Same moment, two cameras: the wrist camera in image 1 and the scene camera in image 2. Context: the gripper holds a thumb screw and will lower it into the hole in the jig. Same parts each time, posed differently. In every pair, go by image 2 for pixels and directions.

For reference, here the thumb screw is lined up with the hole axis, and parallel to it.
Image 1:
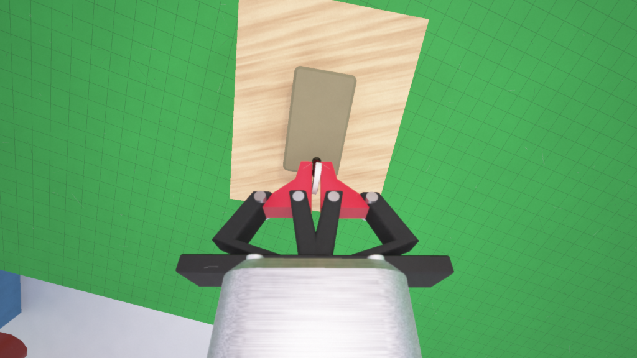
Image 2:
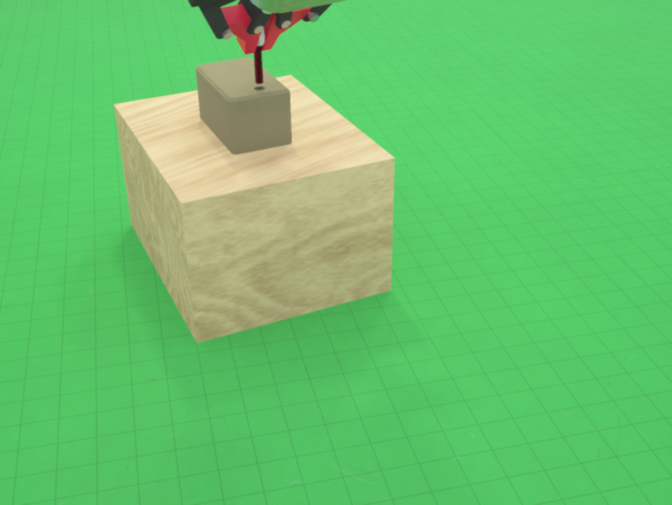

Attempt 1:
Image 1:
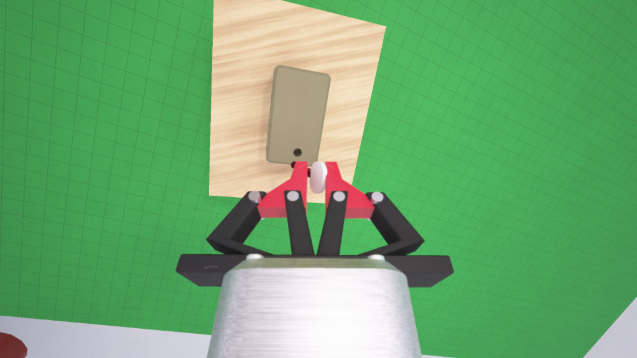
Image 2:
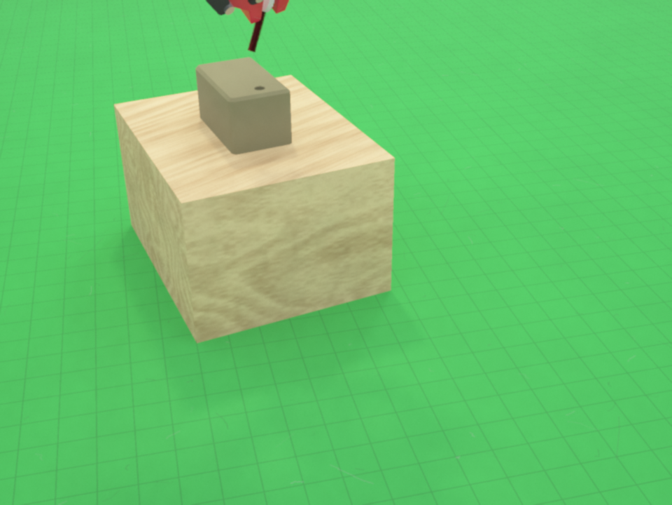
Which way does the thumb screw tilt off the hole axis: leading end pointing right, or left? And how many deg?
left, 19°

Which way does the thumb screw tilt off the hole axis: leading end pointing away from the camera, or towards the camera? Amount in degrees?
towards, 11°
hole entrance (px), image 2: (259, 88)

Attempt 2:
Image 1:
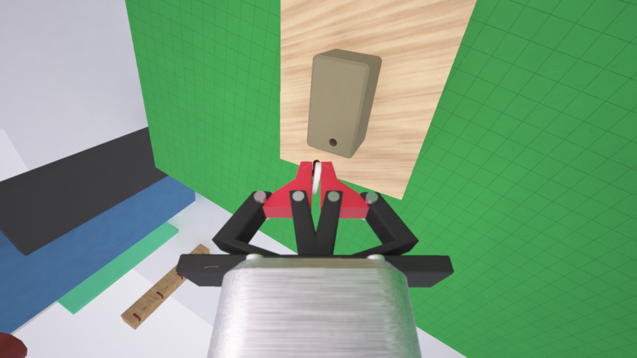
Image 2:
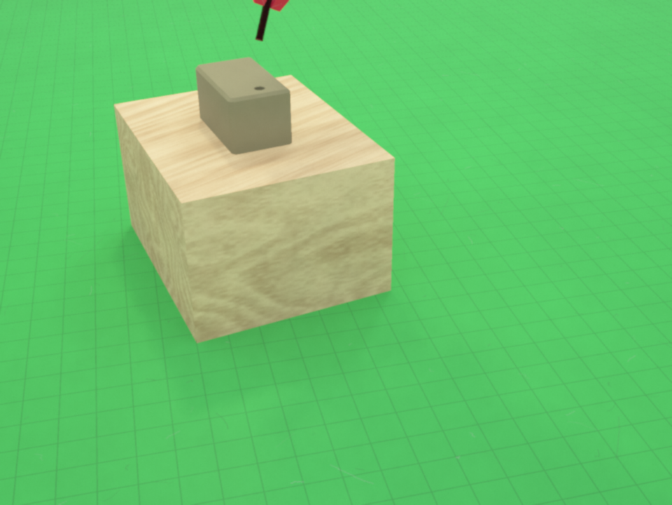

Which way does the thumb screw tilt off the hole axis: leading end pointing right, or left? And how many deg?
left, 16°

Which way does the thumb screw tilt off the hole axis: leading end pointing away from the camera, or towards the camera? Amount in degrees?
towards, 24°
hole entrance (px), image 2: (259, 88)

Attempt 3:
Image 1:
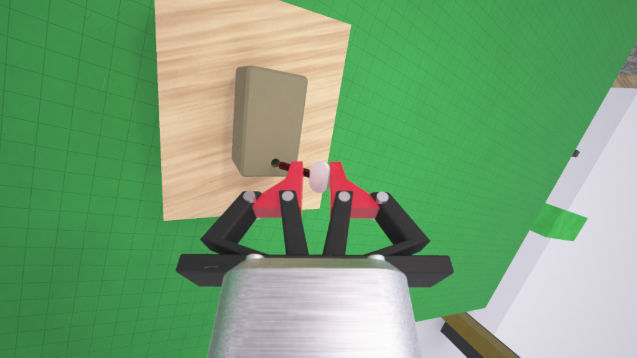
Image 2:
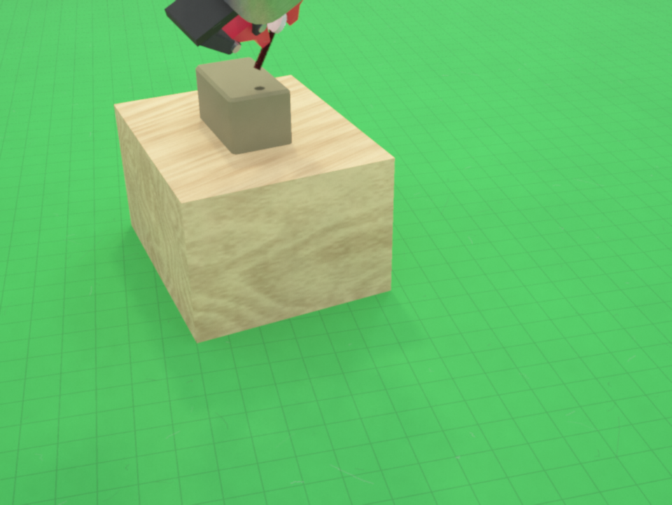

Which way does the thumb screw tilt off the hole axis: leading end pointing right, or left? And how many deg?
left, 26°

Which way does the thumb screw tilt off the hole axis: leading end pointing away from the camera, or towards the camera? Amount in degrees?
towards, 13°
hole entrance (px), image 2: (259, 88)
